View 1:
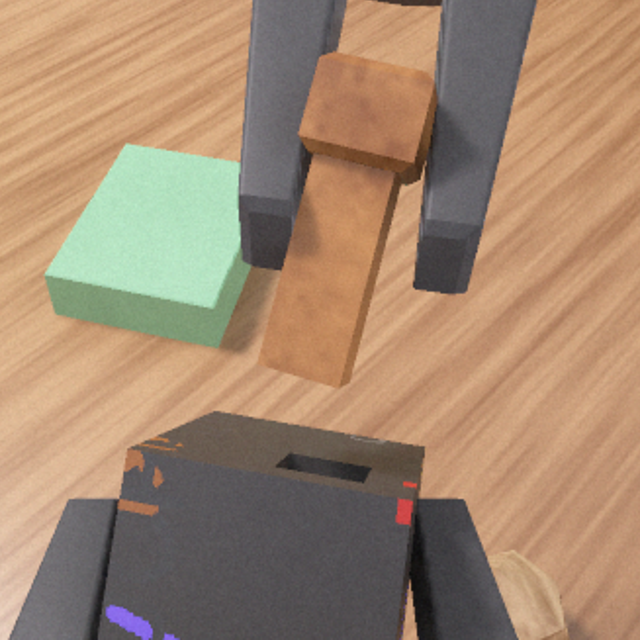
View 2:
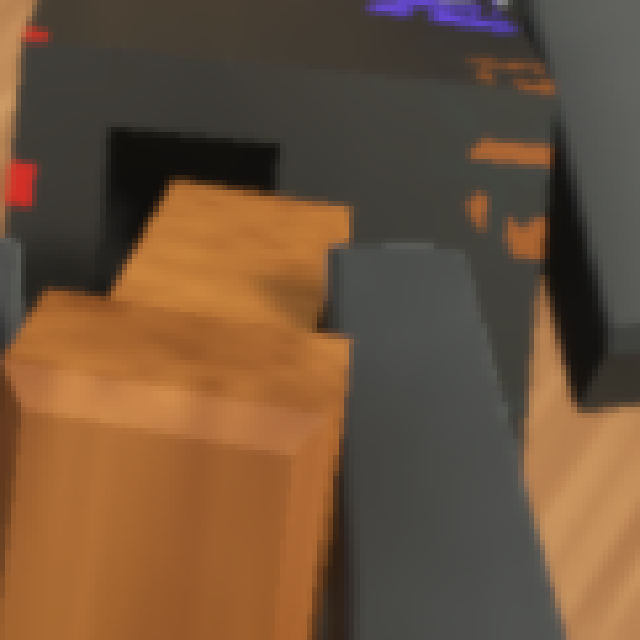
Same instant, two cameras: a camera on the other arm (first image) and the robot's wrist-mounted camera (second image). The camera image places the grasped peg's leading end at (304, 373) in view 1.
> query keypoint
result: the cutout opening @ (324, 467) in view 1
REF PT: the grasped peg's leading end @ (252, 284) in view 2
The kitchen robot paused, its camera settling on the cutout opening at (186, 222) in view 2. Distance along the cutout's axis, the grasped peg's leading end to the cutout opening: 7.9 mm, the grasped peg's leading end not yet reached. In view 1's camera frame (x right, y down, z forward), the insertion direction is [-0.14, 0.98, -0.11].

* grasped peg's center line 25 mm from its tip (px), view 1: (374, 112)
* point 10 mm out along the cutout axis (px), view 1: (339, 355)
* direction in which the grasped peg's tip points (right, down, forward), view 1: [-0.26, 0.96, -0.09]
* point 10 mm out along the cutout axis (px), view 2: (181, 293)
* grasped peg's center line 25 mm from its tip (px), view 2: (160, 521)
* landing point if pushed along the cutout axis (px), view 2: (251, 229)
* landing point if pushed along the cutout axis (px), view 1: (292, 461)
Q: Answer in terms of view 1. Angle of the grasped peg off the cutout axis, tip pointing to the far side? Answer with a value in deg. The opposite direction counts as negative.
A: 1
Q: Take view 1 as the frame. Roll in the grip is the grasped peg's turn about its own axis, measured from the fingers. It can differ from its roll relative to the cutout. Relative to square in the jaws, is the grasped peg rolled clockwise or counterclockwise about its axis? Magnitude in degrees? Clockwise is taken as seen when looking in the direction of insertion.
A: clockwise, 6 degrees
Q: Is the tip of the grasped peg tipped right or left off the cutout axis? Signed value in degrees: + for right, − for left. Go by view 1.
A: -7
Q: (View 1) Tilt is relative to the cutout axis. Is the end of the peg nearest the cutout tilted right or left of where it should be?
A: left
